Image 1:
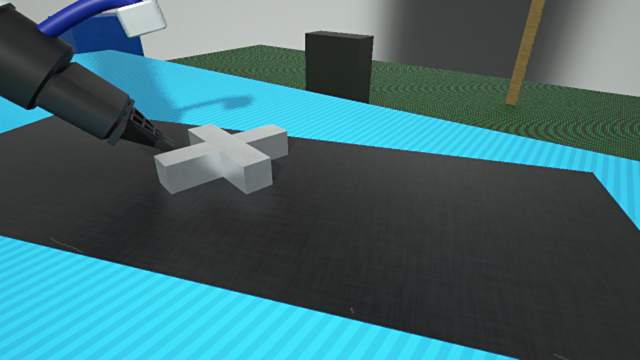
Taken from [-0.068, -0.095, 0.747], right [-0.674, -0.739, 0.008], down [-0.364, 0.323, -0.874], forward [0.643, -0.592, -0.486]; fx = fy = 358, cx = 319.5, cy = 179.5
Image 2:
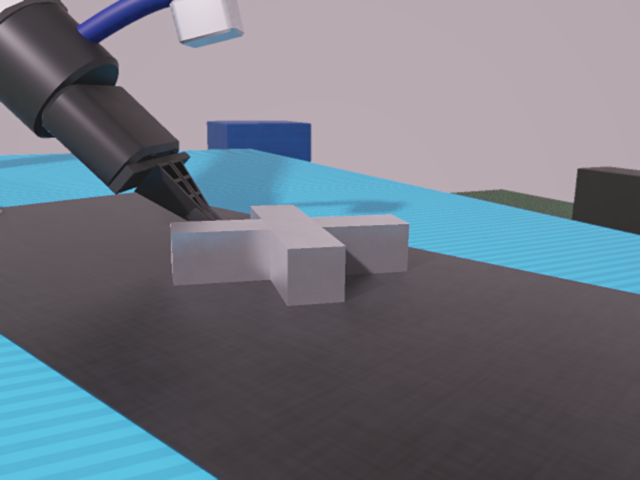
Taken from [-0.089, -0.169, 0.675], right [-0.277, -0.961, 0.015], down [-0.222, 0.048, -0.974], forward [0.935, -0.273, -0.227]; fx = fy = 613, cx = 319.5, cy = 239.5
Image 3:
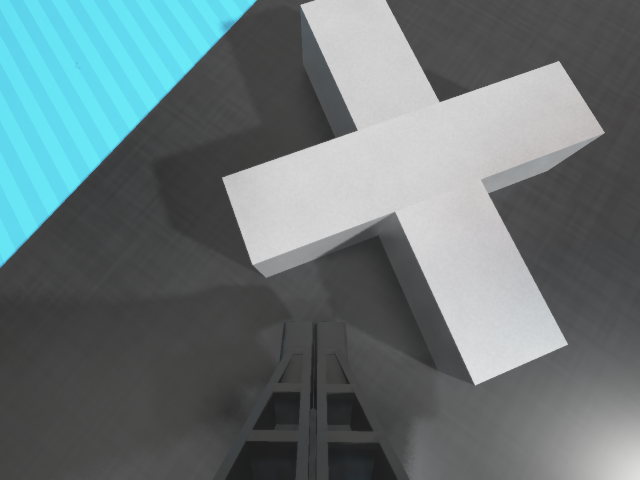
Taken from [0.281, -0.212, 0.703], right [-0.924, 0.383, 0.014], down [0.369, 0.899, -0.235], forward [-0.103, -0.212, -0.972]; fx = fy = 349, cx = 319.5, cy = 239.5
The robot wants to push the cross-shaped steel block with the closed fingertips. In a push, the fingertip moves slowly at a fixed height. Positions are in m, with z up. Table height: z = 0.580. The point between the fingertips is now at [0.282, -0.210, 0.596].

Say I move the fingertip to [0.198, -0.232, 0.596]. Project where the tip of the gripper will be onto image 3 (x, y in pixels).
[519, 171]

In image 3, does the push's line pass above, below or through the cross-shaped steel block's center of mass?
Below it

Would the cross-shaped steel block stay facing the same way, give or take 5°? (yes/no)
no
